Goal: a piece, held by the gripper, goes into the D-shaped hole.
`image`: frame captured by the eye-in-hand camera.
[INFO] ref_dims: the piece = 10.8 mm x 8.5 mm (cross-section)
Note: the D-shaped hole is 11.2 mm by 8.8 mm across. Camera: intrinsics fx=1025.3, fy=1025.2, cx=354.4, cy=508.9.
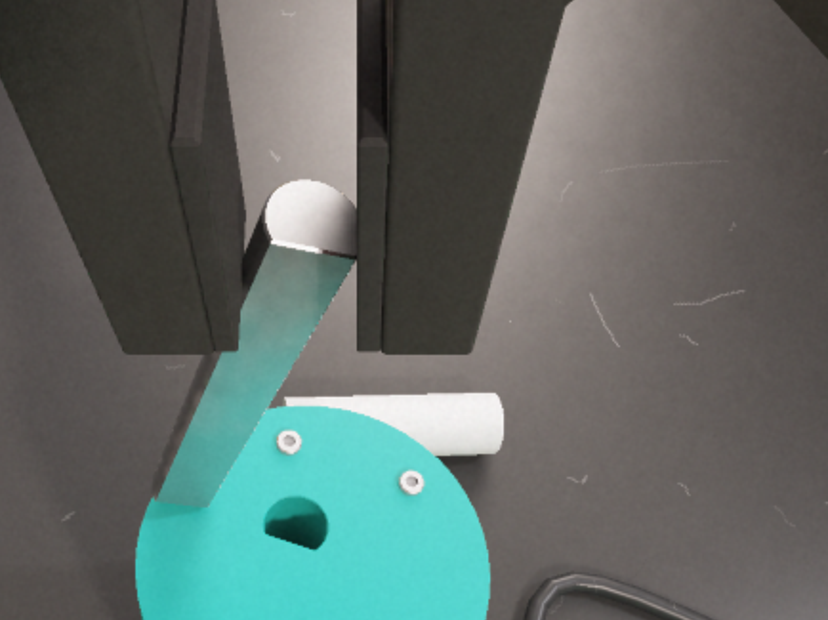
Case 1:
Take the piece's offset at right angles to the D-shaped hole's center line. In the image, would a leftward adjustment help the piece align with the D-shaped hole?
No
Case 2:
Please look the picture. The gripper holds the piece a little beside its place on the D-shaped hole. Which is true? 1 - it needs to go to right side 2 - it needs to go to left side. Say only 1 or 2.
1
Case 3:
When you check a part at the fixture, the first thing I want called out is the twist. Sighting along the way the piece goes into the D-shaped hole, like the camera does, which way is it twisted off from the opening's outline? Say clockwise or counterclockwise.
counterclockwise
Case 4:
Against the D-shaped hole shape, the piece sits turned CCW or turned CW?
CCW
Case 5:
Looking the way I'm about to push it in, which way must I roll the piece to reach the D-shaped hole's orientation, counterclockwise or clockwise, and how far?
Clockwise, 16°.
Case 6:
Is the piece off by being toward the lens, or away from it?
Away from the lens, 4 mm.
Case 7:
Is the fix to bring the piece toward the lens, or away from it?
Toward the lens, 4 mm.
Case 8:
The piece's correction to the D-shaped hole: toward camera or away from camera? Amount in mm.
Toward camera, 4 mm.
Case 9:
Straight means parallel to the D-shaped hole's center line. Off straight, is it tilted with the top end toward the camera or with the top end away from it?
Top toward
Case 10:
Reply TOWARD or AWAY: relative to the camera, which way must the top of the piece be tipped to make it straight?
AWAY
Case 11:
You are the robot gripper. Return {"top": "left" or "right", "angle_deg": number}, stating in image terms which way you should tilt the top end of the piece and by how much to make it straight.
{"top": "left", "angle_deg": 10}
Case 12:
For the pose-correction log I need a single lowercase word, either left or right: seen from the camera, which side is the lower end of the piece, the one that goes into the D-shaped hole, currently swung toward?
left
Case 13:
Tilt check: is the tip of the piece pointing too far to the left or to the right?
left
